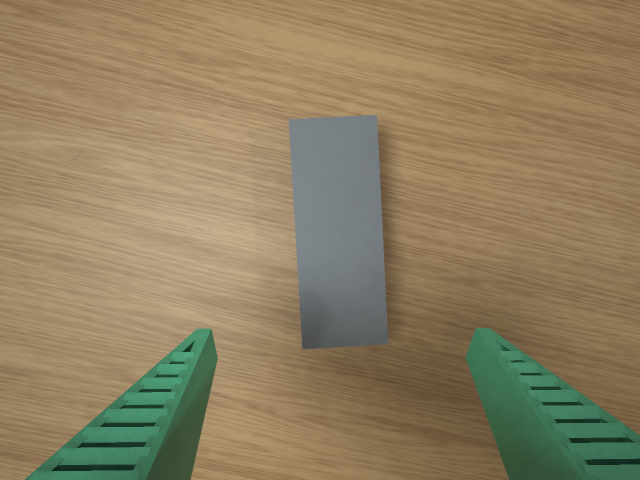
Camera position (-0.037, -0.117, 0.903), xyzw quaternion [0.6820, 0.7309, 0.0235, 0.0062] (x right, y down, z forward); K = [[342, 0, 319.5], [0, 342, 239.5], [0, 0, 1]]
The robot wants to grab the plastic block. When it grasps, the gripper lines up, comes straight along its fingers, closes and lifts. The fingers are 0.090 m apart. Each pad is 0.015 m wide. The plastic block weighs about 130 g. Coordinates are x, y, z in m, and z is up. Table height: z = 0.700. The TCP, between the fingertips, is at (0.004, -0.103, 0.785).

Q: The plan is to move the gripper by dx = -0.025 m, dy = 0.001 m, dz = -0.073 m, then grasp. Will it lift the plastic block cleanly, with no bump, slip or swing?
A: Yes.
